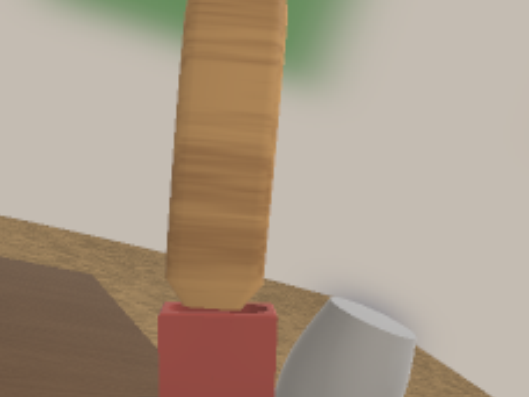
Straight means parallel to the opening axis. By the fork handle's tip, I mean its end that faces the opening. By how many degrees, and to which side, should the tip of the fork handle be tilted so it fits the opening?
4° to the right
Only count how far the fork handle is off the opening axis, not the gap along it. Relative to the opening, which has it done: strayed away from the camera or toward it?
toward
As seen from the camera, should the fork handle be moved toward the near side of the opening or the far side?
far
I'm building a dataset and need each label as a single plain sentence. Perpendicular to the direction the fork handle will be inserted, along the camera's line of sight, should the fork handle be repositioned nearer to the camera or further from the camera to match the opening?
It should be repositioned further from the camera.
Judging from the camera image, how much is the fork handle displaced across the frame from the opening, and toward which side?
1.0 mm toward the left
